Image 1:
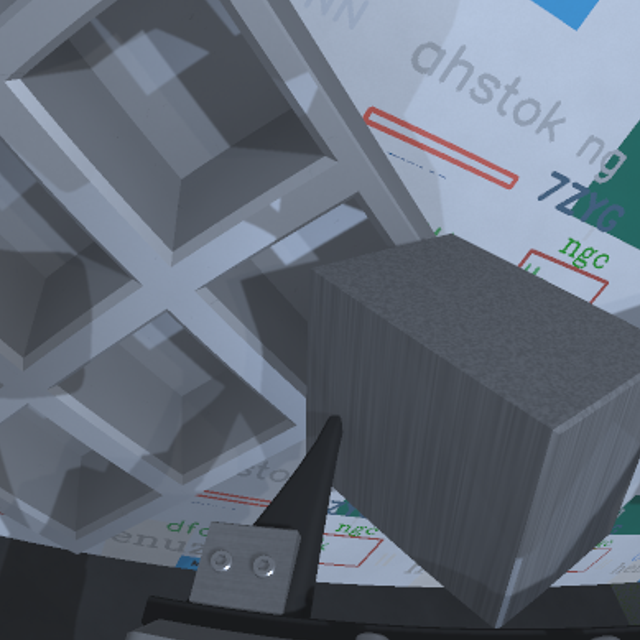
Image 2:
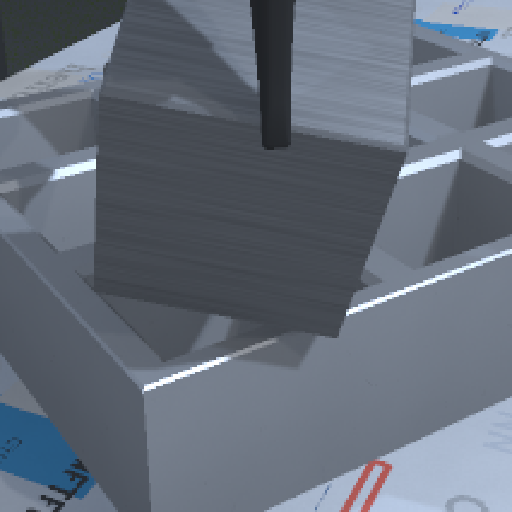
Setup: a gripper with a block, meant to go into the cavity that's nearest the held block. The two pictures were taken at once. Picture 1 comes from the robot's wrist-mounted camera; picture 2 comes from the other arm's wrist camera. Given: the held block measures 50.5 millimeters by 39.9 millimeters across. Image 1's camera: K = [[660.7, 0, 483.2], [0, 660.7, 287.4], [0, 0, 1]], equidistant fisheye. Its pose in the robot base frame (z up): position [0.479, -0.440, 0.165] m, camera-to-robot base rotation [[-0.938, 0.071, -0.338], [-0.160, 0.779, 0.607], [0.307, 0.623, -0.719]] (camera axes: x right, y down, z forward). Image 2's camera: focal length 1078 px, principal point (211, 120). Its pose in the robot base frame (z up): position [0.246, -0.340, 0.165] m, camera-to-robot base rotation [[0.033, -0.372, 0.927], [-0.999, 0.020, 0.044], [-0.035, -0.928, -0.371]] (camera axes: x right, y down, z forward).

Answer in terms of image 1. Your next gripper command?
Swing the block's tail end 29° left and 3° away from the camera, pivoting on its leading end. Roll it 39° counterclockwise, as seen from its tail end. Shift the block 0.0074 m left. Then guide it straight in.
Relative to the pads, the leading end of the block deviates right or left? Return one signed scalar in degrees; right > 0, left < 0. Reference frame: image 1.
-48
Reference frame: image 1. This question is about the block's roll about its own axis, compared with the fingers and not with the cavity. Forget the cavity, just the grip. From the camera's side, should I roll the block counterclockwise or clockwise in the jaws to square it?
counterclockwise
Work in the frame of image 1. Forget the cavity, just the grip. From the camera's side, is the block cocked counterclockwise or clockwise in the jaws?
clockwise
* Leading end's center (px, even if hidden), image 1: (375, 346)
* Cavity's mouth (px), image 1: (336, 316)
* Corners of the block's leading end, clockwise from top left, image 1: (311, 269), (446, 235), (423, 402), (306, 455)
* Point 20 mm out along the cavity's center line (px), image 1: (349, 374)
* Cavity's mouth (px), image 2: (224, 274)
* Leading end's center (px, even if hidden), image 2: (228, 237)
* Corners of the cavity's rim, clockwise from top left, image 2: (82, 269), (269, 211), (371, 280), (167, 354)
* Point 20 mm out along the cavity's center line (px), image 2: (221, 194)
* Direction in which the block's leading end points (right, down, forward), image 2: [-0.10, 0.64, 0.76]
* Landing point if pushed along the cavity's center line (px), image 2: (230, 291)
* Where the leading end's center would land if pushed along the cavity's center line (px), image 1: (365, 309)
